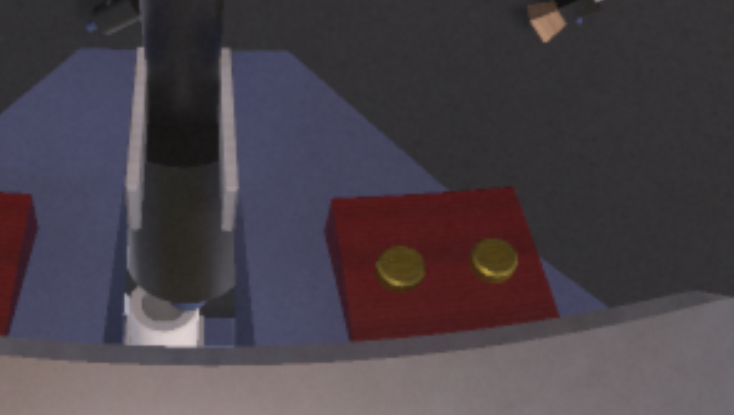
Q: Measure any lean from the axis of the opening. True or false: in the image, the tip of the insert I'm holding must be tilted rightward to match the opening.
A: False
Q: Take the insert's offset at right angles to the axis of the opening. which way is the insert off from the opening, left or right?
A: right
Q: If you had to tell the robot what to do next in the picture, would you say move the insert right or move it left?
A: I'd say move it left.
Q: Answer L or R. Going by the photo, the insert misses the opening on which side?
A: R
